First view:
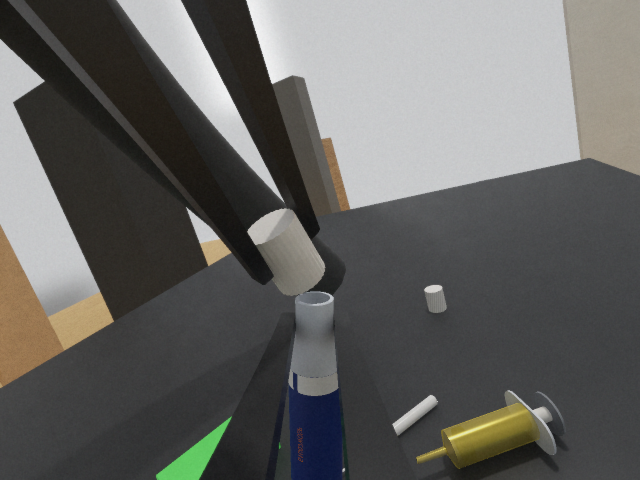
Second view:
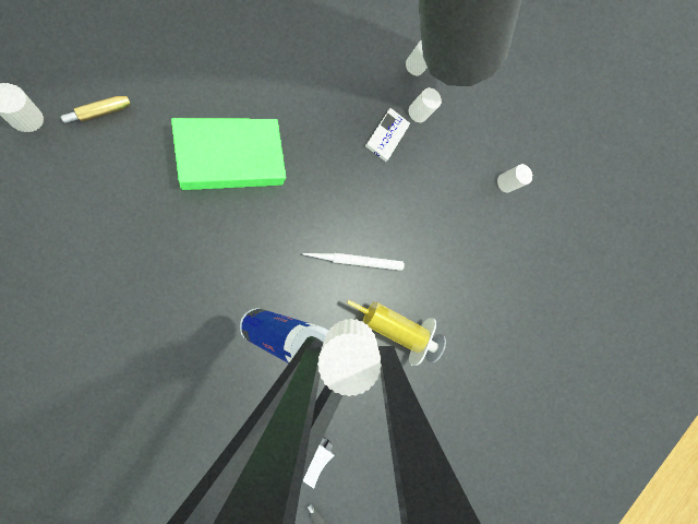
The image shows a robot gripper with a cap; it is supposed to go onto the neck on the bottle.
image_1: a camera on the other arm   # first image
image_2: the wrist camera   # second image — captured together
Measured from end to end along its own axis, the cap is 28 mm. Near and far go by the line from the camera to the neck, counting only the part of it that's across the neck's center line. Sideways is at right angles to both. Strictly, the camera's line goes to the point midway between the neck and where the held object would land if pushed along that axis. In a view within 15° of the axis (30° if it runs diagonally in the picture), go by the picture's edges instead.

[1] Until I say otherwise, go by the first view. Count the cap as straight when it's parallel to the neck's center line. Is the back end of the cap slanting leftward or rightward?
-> It slants leftward.
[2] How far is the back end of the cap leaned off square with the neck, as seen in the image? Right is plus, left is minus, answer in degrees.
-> -25°
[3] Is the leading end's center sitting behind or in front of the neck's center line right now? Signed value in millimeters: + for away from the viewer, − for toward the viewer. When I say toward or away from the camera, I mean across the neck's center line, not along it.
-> 7.0
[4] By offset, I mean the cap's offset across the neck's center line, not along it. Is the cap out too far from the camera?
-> Yes
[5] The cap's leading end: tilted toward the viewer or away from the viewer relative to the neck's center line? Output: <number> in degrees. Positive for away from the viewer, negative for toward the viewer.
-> 22
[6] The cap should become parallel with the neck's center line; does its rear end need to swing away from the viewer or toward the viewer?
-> Away
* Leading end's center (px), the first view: (301,276)
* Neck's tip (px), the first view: (314,297)
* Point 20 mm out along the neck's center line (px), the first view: (313,250)
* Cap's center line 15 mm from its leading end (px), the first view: (285,250)
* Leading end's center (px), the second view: (350,344)
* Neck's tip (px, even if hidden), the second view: (342,361)
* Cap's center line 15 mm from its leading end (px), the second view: (350,354)
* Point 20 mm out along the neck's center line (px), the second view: (368,372)
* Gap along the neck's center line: 7.3 mm
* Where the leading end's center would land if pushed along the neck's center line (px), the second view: (341,341)
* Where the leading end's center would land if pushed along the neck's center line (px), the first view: (302,292)
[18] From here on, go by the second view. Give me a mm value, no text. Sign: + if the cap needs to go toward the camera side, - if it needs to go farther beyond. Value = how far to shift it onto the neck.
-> -3.8
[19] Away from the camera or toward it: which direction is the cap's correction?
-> Away from the camera.
